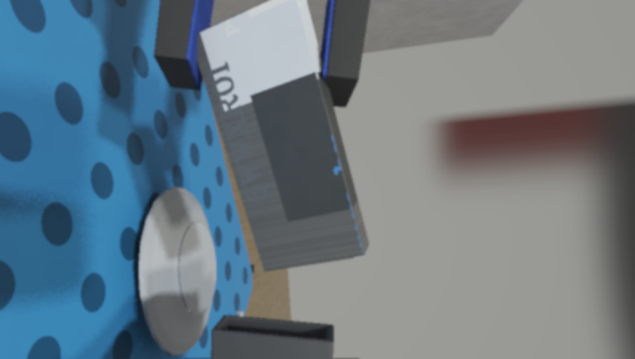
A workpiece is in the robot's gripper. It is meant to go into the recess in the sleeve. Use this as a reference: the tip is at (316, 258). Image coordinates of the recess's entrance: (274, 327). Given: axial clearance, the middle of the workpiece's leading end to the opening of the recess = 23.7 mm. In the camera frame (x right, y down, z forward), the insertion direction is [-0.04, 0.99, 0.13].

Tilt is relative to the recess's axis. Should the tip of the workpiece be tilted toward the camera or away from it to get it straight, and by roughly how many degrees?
Toward the camera, 6.2°
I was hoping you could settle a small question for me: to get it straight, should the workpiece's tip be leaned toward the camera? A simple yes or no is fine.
Yes
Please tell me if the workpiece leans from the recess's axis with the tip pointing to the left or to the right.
Right
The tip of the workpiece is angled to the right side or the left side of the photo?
It is angled to the right side.
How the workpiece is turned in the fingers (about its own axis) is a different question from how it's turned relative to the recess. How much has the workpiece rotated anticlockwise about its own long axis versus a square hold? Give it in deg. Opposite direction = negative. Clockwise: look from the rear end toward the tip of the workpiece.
-20.0
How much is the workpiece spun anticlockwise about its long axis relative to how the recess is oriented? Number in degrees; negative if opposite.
-13.8
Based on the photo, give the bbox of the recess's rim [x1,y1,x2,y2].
[219, 316, 327, 338]
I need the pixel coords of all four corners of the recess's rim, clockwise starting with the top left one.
(228, 316), (327, 325), (326, 338), (219, 328)
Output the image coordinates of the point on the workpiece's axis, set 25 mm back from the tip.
(294, 185)
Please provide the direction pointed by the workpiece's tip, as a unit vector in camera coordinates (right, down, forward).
[0.29, 0.94, 0.20]
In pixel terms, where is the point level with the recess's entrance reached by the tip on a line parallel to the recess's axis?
(312, 328)
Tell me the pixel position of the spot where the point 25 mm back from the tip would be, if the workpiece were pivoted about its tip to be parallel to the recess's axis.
(320, 181)
